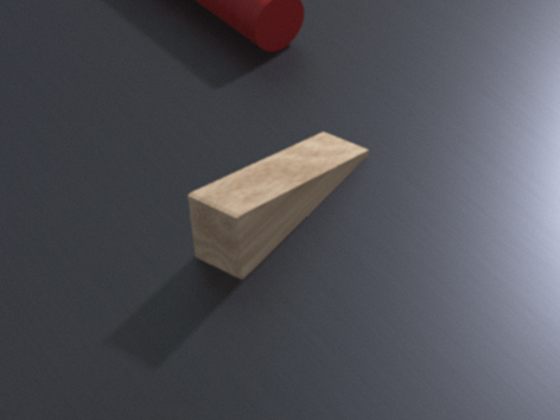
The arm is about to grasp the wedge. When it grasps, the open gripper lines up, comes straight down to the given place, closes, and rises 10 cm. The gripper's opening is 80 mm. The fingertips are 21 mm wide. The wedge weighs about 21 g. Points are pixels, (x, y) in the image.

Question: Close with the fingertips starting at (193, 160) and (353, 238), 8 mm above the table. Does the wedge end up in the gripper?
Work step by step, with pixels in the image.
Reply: Way in: clear.
The fingers overlap it by 15 mm from their tips.
Width at the pads: 22 mm
Once gripped, the pads press on it head-on.
Weight: about 21 g
Center of mass: (266, 200), 4 mm horizontally from the middle of where it's gripped
The pads can hold that.
Answer: Yes.
